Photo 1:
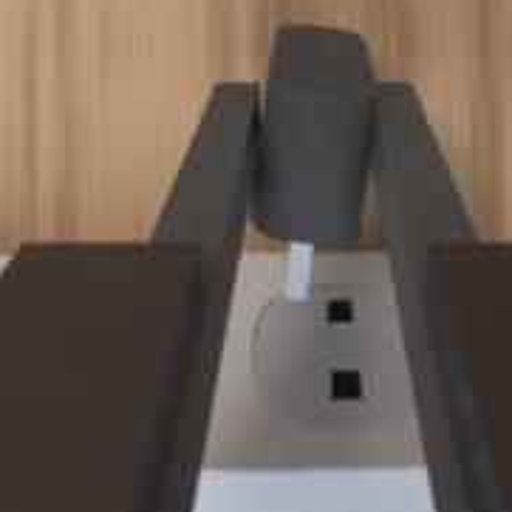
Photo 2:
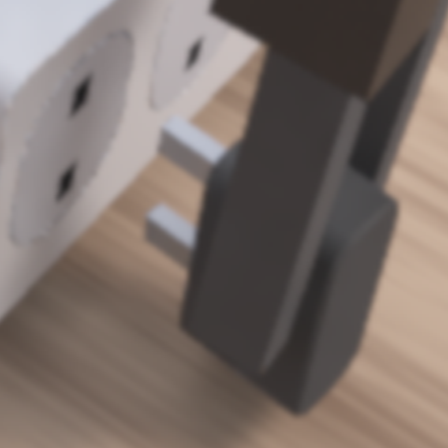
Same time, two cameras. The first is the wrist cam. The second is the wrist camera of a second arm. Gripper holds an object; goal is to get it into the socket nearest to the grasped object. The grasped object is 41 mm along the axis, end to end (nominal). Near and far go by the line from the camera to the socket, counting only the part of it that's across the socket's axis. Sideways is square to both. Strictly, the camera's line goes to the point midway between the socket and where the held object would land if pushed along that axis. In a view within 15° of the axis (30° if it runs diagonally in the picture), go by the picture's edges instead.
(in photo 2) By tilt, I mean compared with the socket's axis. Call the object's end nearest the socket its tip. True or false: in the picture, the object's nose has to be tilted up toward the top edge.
False
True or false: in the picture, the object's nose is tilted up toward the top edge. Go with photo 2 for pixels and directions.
True
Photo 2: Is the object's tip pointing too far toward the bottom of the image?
No
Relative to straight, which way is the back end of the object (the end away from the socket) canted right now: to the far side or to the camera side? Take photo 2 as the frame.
Camera side
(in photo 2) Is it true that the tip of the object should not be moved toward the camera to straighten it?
No
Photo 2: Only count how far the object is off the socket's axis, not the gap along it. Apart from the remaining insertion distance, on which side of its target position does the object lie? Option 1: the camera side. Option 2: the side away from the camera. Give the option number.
2
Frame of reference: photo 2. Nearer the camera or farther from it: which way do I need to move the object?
Nearer the camera.
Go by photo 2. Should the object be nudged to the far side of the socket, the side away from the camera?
No
